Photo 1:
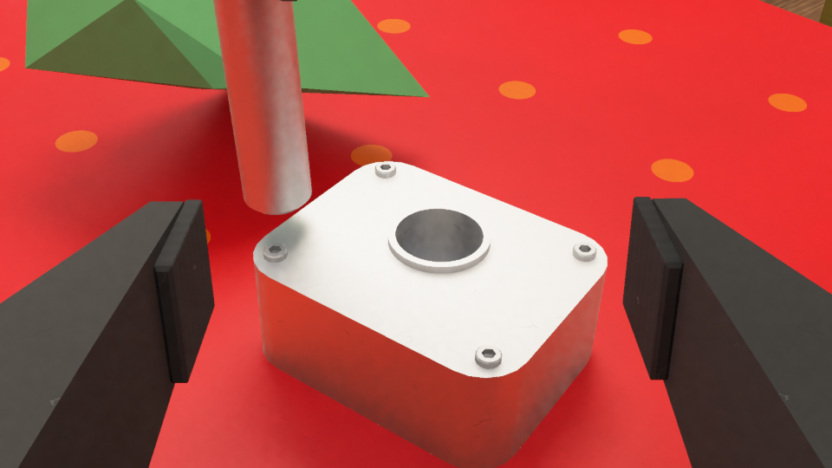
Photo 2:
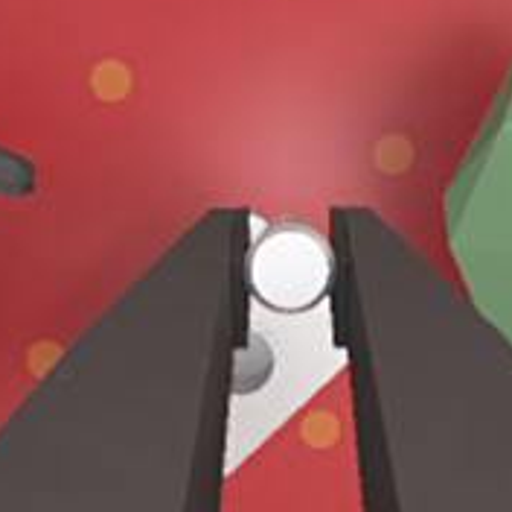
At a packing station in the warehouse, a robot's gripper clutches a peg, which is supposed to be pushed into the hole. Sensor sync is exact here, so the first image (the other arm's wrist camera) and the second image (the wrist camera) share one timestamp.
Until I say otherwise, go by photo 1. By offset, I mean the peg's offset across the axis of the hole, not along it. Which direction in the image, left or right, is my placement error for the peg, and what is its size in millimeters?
Left, 30.6 mm
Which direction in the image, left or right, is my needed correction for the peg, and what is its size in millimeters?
Right, 30.6 mm
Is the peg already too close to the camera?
No
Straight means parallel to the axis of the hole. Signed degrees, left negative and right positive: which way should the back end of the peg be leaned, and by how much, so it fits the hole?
+2°
